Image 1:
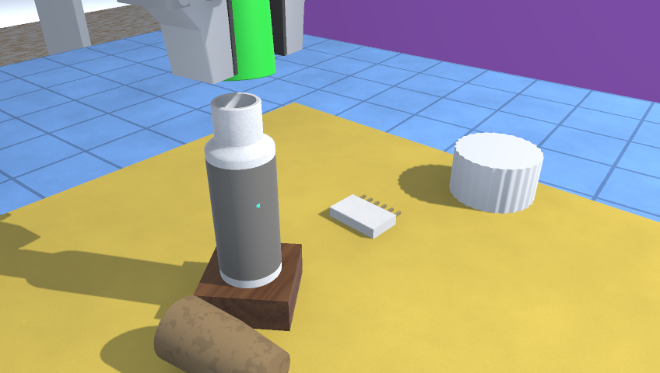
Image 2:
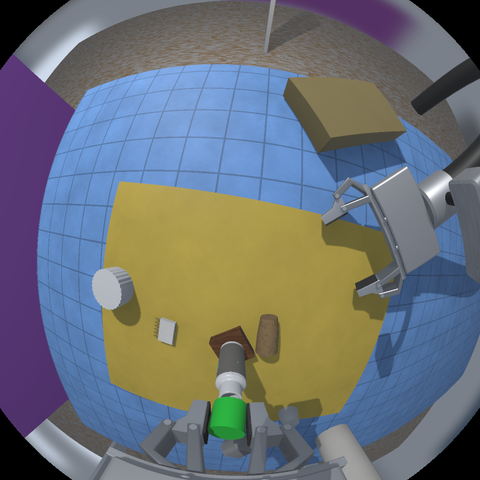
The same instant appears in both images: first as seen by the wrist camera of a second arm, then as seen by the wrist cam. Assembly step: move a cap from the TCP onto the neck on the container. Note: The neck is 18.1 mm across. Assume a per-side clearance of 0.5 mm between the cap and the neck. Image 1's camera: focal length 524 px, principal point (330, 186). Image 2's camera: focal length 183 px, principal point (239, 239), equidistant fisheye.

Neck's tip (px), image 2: (230, 399)
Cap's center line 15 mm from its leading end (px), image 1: (236, 29)
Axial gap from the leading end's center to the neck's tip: 10 mm
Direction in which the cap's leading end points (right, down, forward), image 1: [0.06, 0.93, 0.37]
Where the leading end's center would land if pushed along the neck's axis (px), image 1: (244, 103)

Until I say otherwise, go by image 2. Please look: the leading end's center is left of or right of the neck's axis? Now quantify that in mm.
0 mm

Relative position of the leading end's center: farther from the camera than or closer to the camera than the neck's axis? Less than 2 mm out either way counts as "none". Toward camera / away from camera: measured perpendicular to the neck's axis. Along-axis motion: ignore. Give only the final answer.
Closer

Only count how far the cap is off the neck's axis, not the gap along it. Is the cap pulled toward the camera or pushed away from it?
pulled
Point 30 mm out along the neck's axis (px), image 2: (229, 428)
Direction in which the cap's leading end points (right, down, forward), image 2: [0.08, -0.08, 0.99]
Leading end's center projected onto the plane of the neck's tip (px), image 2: (230, 395)

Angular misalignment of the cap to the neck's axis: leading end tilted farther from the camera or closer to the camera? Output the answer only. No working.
Closer

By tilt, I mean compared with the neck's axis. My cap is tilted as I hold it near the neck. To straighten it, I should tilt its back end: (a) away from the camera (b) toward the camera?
b
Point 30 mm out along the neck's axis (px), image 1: (227, 14)
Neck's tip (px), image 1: (235, 100)
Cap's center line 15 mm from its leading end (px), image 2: (227, 421)
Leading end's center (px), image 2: (230, 405)
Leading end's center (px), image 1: (241, 74)

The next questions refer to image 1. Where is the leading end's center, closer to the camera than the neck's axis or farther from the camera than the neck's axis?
Closer
